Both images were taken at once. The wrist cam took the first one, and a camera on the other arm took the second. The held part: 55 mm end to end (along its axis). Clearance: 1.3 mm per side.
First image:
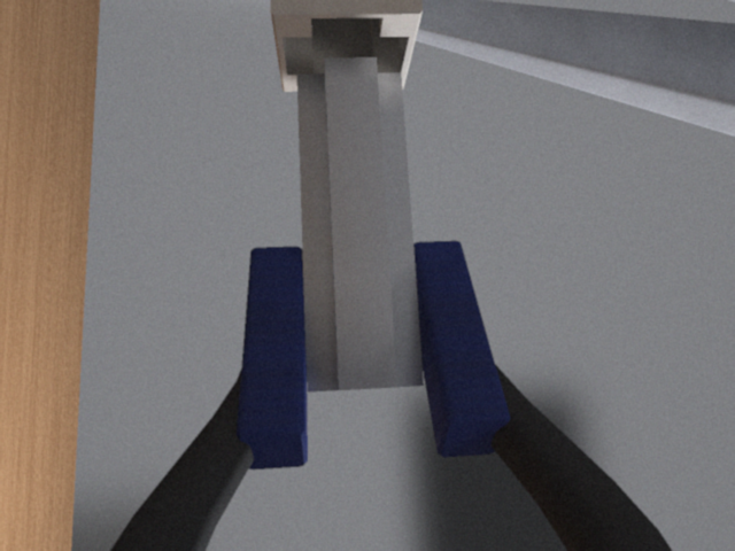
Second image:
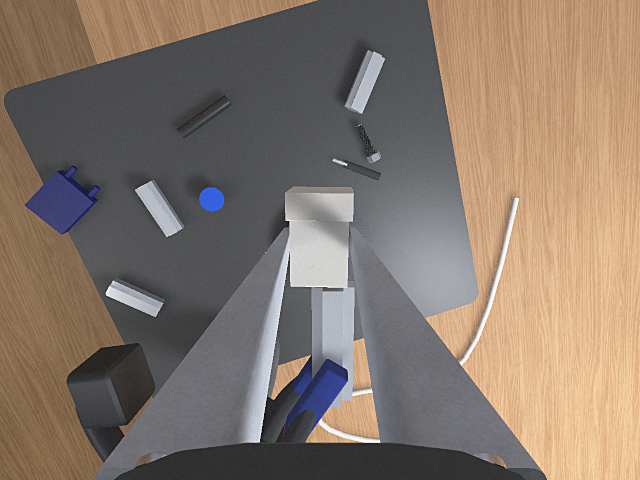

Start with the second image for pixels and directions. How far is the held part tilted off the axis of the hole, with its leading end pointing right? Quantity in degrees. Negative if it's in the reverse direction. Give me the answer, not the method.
0
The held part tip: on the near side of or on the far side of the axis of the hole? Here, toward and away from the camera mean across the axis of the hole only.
Near side
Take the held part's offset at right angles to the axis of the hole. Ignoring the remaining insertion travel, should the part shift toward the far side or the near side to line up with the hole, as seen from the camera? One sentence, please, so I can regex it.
It should shift toward the far side.
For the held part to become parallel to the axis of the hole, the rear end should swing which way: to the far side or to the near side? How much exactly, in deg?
0 degrees
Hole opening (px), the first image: (345, 56)
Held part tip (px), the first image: (348, 86)
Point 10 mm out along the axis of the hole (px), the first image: (348, 109)
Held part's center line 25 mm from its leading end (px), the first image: (355, 216)
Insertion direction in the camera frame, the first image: [-0.05, -0.98, 0.20]
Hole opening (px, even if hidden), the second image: (320, 278)
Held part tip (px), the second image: (333, 284)
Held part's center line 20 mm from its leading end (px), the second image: (332, 326)
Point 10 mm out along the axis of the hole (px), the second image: (320, 299)
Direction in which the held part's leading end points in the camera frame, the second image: [0.00, -0.98, -0.22]
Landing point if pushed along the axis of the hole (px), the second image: (333, 279)
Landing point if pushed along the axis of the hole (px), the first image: (347, 74)
